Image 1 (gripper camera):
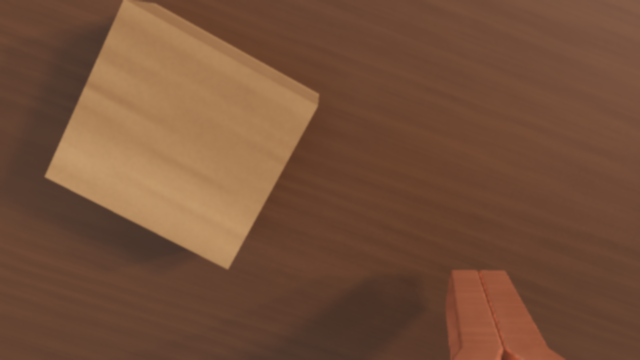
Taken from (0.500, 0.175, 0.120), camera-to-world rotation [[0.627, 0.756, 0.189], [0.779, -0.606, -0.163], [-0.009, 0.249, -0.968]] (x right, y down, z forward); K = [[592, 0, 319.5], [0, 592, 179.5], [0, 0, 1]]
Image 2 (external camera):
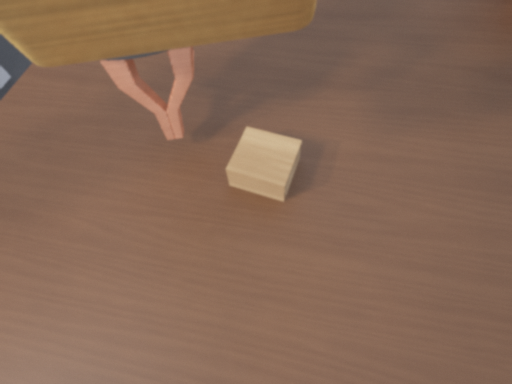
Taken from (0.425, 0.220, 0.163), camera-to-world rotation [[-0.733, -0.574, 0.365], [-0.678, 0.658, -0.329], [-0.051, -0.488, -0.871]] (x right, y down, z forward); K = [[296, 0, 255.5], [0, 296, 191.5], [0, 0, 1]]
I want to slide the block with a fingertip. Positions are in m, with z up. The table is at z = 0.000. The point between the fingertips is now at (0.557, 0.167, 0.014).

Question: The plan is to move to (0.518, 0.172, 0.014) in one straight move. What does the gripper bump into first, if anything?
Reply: Nothing

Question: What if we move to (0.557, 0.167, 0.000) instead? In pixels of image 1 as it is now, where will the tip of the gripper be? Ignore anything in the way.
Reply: (458, 261)
